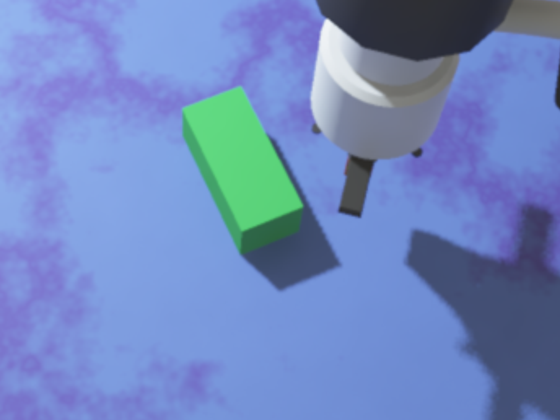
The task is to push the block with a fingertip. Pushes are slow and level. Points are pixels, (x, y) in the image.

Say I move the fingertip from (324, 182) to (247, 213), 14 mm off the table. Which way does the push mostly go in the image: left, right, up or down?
left

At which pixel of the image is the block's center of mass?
(240, 170)

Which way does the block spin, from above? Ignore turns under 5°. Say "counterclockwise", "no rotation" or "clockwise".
clockwise
